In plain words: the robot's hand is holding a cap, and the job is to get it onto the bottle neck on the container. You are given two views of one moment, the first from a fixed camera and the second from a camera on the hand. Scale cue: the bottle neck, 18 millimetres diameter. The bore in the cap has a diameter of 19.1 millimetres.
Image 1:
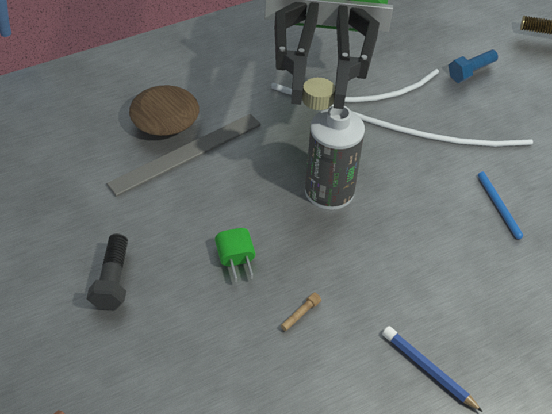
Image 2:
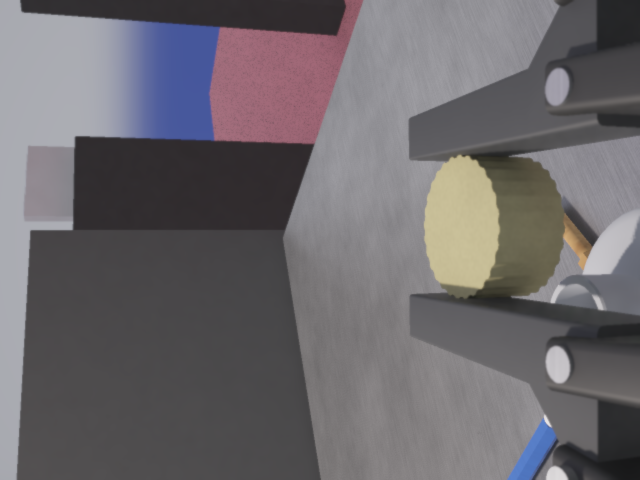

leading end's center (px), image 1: (317, 100)
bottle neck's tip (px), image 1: (339, 112)
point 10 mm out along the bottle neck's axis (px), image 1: (340, 102)
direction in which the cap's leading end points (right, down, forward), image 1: [-0.05, 0.69, 0.72]
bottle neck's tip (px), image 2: (575, 324)
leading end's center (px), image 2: (519, 226)
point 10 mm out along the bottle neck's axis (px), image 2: (526, 326)
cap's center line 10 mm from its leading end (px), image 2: (470, 227)
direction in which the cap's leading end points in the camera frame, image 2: [0.94, -0.01, 0.35]
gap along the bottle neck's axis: 11.0 mm
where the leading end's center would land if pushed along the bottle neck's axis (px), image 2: (574, 226)
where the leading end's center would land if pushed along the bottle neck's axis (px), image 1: (316, 110)
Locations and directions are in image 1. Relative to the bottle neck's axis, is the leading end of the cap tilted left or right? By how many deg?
0 deg
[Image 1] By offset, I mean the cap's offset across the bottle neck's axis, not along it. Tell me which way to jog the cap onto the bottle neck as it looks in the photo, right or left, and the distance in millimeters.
Right, 17.6 millimeters
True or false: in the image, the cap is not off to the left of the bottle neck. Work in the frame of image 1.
False
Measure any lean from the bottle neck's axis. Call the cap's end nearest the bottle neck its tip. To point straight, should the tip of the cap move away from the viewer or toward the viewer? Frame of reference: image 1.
away
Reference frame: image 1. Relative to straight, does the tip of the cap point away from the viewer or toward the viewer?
toward
